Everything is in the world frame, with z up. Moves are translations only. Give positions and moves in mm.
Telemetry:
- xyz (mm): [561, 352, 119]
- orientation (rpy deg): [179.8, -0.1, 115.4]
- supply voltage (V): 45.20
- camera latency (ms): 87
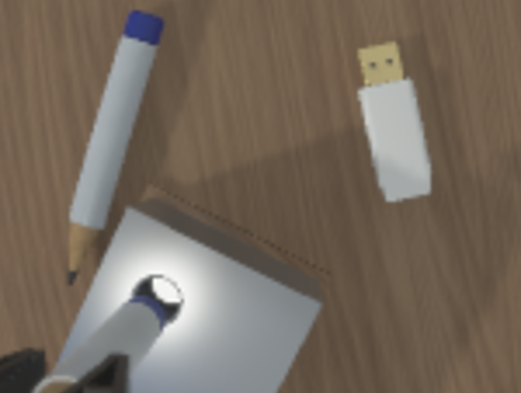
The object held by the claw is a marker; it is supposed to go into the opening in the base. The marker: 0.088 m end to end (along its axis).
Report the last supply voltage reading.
45.20 V
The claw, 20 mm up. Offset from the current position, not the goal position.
[0, 0, 20]
